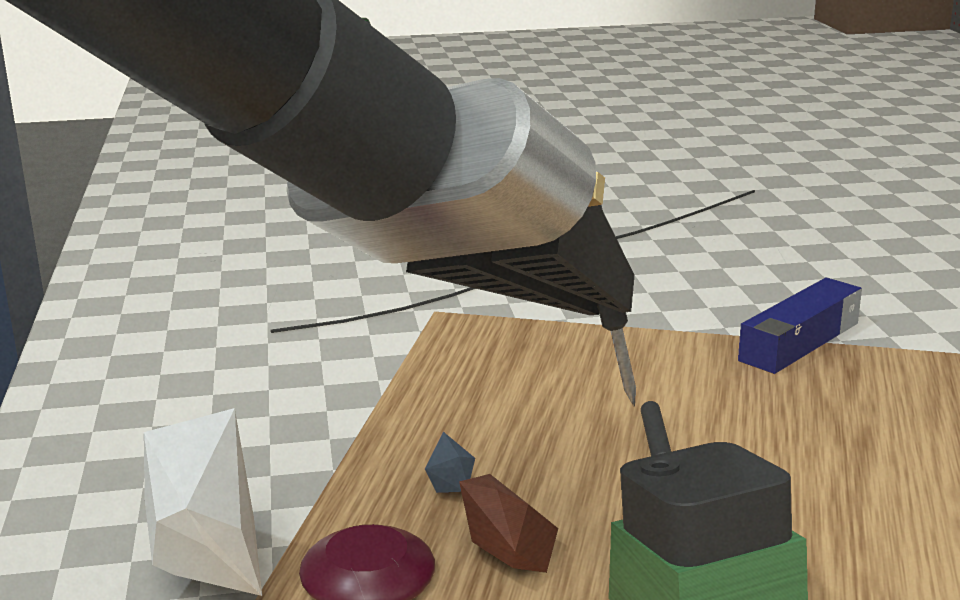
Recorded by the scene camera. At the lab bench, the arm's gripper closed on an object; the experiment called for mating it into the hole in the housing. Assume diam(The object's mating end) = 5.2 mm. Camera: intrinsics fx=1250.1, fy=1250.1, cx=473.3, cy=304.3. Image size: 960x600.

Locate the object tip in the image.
(634, 406)
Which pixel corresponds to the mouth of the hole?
(659, 464)
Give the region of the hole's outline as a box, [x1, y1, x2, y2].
[650, 460, 668, 467]
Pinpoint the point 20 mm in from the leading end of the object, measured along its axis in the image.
(623, 361)
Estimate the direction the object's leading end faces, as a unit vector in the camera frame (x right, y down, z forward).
[0.24, 0.95, 0.21]
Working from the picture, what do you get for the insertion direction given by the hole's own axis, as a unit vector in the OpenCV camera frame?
[0.08, 0.97, 0.24]
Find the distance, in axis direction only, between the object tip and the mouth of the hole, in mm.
22.8 mm
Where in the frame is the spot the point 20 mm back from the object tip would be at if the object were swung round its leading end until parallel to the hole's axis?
(631, 360)
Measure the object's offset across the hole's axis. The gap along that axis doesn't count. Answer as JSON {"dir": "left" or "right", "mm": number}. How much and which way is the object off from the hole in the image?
{"dir": "left", "mm": 9.3}
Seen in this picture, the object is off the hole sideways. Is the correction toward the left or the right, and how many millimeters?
Toward the right, 9.3 mm
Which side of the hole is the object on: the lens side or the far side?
the far side
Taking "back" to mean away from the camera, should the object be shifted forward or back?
forward
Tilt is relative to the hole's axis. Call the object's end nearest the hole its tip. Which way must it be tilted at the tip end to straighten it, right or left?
left
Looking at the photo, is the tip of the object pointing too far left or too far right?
It's pointing too far right.
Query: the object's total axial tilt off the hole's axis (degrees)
9°
